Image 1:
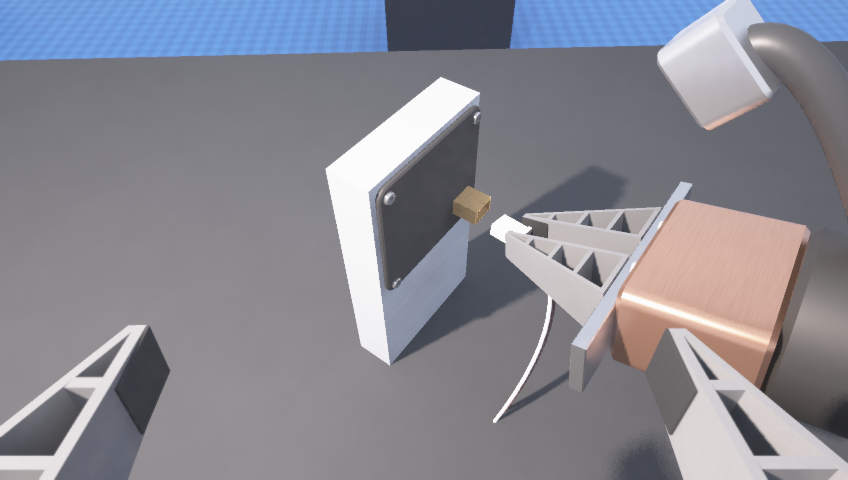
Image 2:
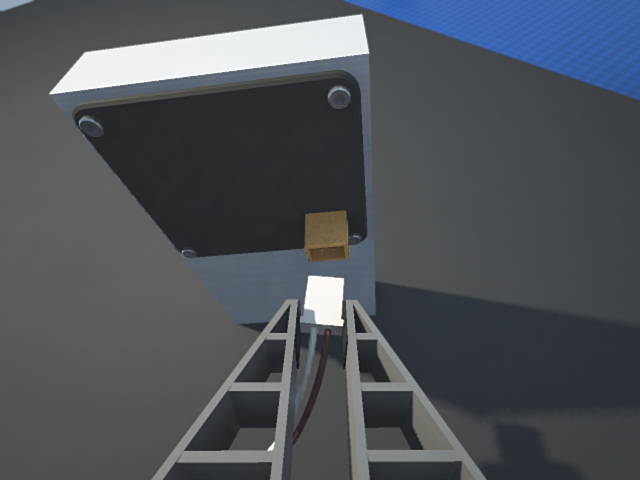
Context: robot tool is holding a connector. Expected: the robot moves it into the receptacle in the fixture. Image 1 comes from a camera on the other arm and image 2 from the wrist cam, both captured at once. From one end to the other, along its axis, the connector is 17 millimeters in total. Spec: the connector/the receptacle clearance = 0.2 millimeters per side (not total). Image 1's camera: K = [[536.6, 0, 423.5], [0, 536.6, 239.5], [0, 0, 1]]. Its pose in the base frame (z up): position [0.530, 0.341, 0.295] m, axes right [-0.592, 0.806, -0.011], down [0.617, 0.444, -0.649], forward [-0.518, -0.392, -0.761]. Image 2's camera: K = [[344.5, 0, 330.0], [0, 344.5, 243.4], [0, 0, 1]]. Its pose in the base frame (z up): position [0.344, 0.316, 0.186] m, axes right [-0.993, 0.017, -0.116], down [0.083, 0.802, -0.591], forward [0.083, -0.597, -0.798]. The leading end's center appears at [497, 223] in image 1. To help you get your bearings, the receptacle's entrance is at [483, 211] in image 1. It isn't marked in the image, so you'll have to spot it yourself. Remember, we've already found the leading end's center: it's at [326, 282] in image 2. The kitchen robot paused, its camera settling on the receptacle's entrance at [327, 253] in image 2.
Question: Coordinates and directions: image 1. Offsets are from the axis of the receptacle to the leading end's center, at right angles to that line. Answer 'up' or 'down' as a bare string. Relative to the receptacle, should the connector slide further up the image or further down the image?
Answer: up

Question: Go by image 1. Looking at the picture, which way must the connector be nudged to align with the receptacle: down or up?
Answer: Up

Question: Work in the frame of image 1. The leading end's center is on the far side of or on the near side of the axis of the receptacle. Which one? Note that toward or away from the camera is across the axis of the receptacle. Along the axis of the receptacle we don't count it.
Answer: Far side

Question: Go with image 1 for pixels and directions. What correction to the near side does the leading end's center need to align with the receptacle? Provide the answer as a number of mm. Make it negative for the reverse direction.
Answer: 2

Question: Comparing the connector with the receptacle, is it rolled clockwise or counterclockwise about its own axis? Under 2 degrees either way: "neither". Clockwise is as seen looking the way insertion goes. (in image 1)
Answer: Clockwise

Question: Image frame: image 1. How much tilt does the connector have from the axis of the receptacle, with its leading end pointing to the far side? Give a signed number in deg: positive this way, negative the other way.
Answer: 4.9
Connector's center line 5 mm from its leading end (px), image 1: [504, 228]
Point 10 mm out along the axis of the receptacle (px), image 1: [499, 219]
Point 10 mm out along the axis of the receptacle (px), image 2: [328, 278]
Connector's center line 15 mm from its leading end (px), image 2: [321, 323]
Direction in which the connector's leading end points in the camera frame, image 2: [0.08, -0.79, 0.61]
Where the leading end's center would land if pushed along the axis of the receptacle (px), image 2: [325, 258]
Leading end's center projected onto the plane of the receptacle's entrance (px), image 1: [482, 216]
